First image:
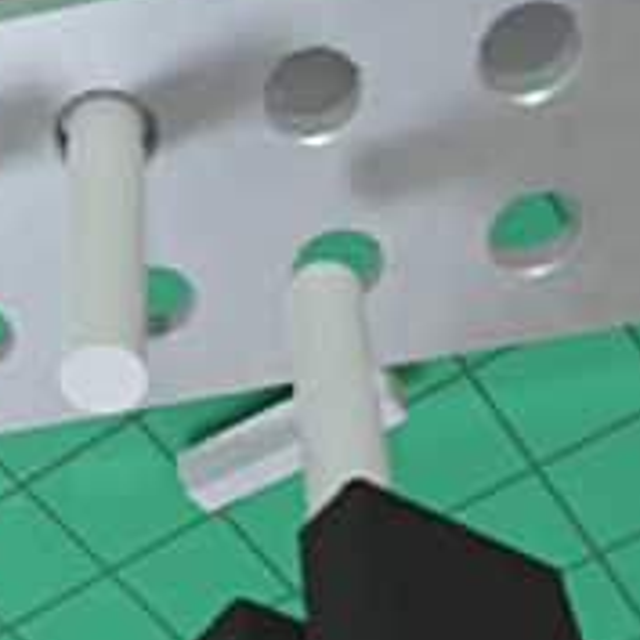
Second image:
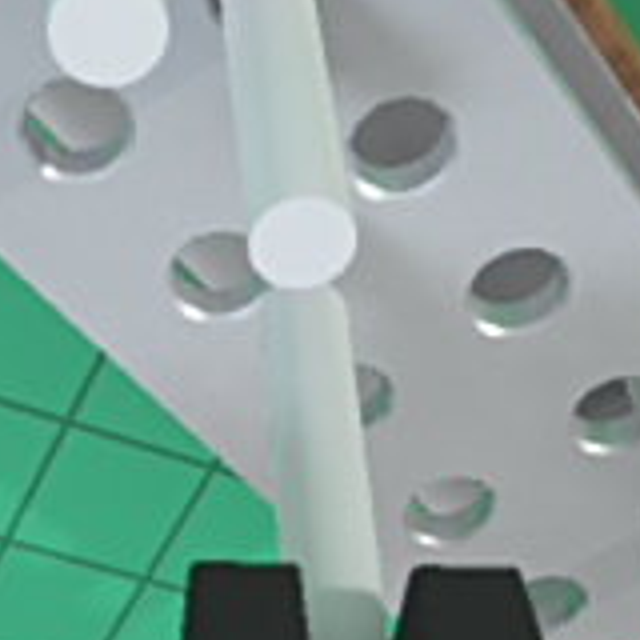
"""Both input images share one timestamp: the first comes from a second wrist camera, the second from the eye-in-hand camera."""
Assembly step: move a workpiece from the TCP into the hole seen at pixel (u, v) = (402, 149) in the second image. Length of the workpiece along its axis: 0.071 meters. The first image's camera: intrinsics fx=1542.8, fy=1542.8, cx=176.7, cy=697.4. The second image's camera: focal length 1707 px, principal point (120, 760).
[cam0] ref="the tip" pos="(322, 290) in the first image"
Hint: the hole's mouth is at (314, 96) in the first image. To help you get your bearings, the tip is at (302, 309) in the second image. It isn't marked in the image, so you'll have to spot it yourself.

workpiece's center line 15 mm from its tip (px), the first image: (335, 388)
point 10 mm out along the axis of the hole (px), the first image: (321, 150)
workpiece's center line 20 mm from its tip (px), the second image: (317, 455)
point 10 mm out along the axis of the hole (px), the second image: (415, 210)
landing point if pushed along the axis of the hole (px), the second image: (288, 209)
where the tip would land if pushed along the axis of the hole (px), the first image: (311, 199)

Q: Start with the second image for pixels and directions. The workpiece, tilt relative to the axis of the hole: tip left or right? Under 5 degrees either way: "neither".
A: neither

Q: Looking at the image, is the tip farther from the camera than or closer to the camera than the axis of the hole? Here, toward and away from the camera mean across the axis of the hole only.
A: farther

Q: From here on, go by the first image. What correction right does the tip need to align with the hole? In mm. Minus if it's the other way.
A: 2

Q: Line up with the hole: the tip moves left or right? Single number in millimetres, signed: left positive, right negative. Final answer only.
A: -2
